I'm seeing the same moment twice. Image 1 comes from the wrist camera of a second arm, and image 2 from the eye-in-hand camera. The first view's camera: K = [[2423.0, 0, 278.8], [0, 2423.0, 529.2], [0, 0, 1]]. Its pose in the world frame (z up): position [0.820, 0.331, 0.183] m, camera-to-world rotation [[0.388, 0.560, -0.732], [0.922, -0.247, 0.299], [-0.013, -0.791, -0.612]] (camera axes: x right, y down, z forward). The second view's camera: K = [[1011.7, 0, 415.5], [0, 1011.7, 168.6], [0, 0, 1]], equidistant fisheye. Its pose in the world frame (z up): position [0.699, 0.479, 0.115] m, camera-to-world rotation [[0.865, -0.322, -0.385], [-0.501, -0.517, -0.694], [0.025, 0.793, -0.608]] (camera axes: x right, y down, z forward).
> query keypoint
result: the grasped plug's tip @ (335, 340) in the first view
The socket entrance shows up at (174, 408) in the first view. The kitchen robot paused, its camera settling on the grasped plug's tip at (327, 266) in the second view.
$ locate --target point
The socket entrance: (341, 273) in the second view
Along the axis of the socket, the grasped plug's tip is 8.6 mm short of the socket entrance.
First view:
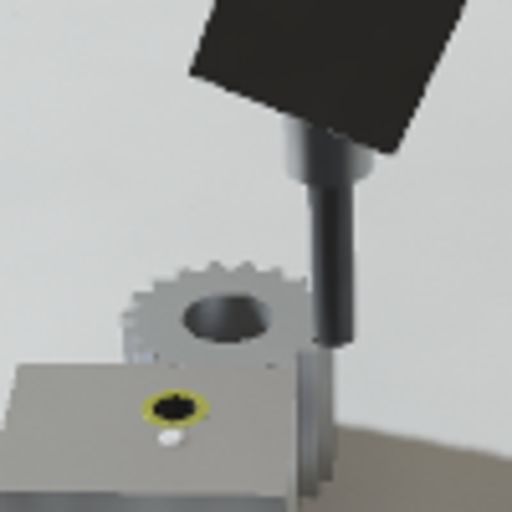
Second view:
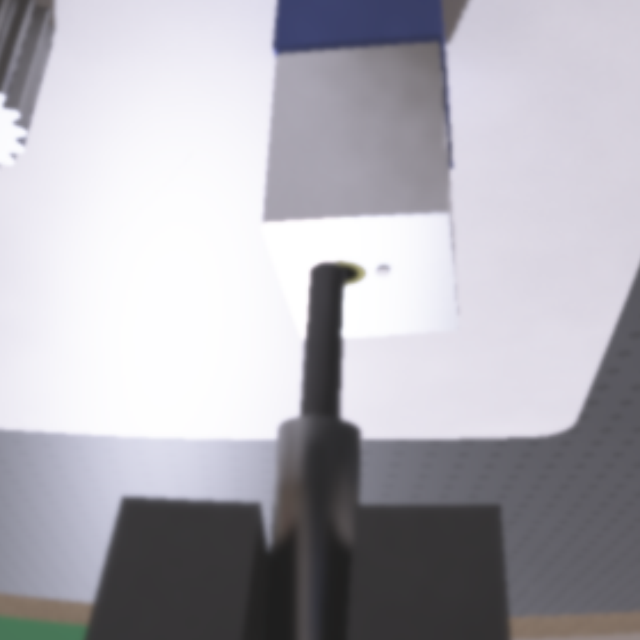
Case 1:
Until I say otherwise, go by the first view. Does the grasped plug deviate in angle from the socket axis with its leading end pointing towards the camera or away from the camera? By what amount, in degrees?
towards, 1.7°

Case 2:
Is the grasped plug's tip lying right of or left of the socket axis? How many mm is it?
right, 15.2 mm

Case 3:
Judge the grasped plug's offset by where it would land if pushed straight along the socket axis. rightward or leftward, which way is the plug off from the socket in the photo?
rightward

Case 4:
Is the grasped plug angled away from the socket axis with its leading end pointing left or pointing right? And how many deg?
right, 1.5°

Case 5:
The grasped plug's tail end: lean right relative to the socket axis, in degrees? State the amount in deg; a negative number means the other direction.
-1.5

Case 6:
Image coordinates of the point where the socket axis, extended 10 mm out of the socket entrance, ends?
(170, 320)

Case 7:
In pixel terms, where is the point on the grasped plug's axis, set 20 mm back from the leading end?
(329, 145)

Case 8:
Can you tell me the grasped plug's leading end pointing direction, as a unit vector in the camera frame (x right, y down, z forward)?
[0.04, 0.81, 0.59]

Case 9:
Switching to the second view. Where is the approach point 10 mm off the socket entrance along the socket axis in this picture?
(339, 347)

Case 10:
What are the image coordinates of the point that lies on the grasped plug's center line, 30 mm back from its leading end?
(314, 553)

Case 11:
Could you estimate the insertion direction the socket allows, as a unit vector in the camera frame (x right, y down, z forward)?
[-0.02, -0.79, 0.61]

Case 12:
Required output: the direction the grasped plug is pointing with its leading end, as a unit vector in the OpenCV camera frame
[0.00, -0.81, 0.58]

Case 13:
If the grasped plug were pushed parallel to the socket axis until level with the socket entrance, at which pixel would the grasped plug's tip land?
(329, 198)

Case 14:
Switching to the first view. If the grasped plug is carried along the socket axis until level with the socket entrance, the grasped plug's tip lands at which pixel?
(335, 416)
